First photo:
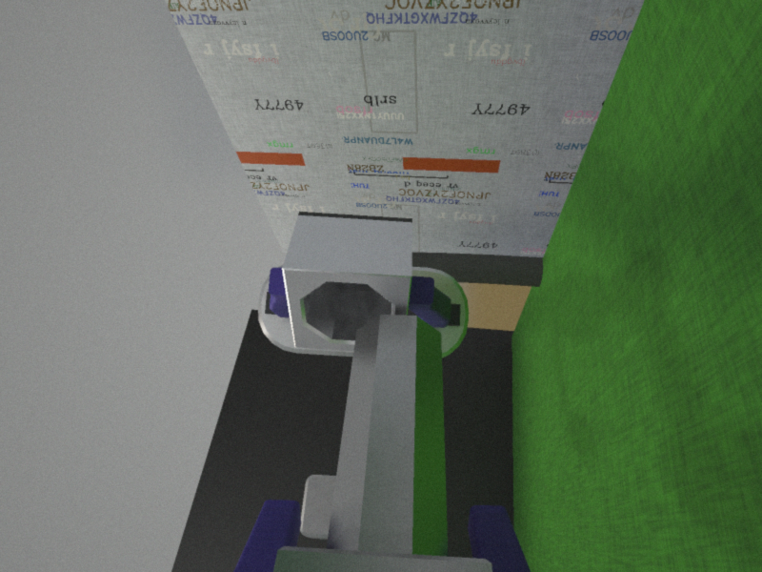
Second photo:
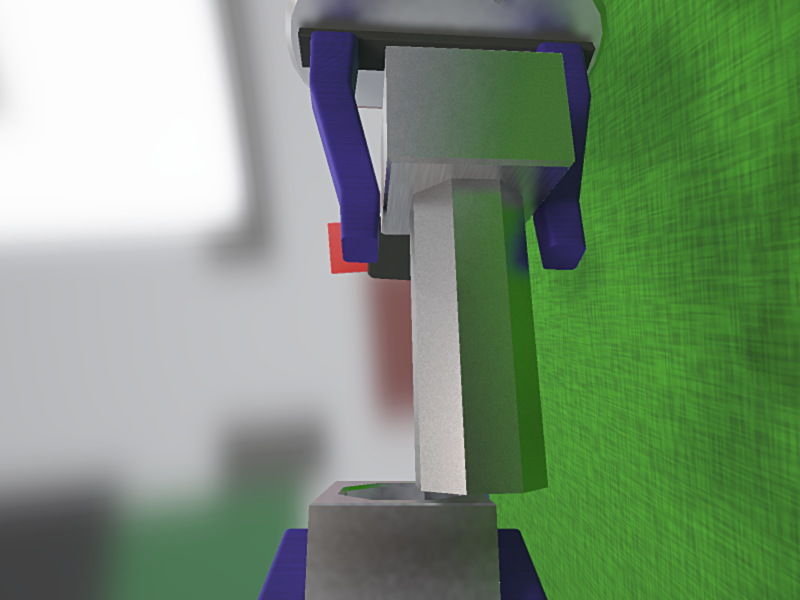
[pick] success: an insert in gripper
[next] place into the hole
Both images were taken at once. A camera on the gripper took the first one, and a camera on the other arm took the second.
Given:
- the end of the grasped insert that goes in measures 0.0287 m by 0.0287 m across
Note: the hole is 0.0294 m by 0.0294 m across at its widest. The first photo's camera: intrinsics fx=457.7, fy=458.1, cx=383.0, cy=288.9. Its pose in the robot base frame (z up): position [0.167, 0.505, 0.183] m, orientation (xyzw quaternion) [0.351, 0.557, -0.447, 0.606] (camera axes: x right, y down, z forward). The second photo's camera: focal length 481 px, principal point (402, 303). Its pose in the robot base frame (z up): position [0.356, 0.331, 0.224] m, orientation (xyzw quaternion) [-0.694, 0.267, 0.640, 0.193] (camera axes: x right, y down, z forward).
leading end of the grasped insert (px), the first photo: (398, 342)
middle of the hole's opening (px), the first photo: (347, 315)
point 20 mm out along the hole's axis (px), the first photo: (341, 365)
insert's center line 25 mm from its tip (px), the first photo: (395, 406)
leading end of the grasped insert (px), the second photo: (479, 485)
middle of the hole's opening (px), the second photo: (402, 490)
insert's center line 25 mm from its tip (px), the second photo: (473, 378)
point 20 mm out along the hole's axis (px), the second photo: (402, 409)
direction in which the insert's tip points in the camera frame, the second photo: [0.02, 0.97, -0.25]
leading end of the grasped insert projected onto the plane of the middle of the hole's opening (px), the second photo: (479, 496)
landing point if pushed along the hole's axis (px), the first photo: (398, 337)
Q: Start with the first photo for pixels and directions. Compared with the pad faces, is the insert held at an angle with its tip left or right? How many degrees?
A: 2 degrees right
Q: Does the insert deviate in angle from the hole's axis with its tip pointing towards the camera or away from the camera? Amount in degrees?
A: 1 degree away
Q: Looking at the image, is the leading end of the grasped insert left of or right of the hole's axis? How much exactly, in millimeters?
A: 18.1 mm right
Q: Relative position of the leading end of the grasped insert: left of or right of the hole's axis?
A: right
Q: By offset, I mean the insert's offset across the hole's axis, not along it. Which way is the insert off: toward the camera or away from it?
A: Away from the camera, 9.5 mm.
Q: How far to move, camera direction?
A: 9.5 mm toward the camera.
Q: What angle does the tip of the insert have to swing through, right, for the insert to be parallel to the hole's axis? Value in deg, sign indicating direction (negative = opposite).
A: -1
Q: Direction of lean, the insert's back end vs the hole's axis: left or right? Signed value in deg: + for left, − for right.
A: 1
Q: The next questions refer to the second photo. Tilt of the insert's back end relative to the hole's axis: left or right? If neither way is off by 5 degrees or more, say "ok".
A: ok
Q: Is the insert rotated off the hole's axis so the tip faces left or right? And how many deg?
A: 1 degree right
